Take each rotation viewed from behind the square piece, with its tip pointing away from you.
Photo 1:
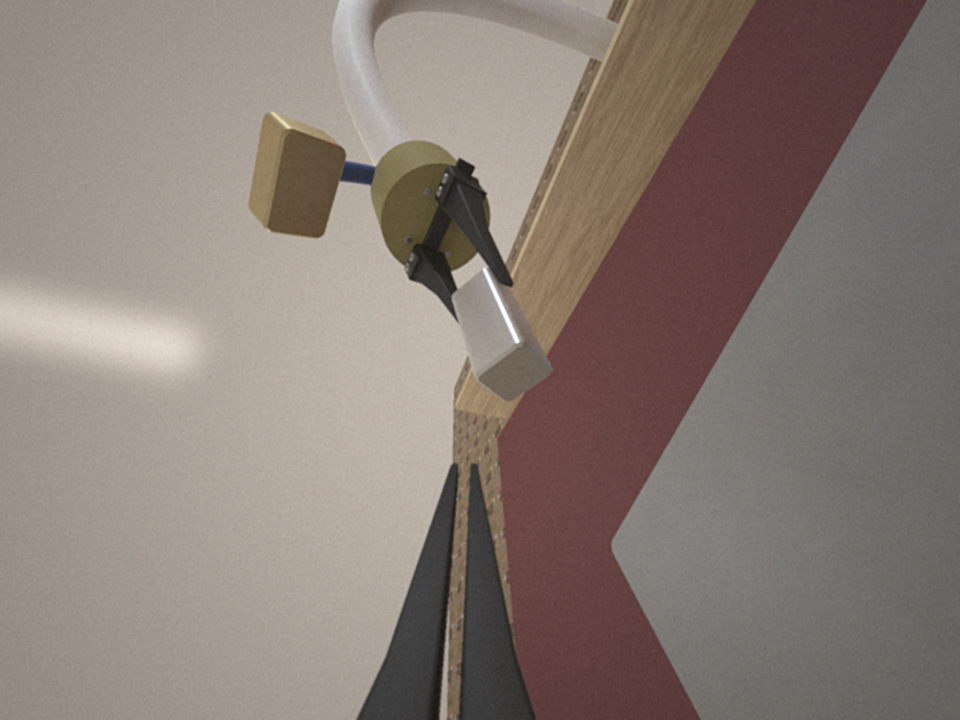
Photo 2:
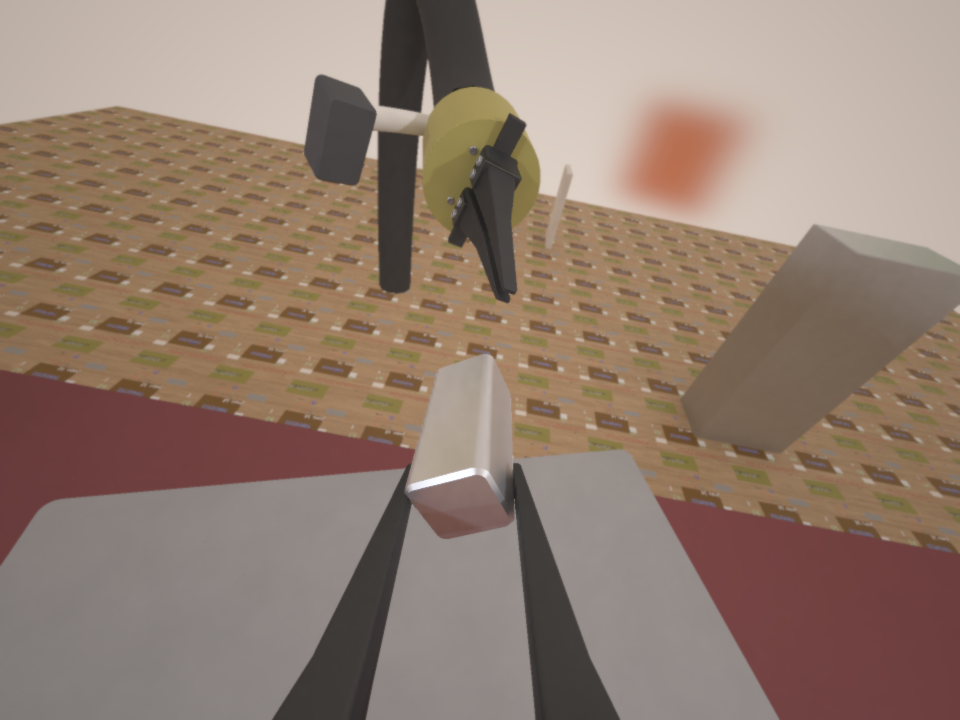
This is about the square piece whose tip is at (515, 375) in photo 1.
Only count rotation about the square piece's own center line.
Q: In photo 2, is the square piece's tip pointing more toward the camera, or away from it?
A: away
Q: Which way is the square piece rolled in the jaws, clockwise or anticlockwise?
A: anticlockwise
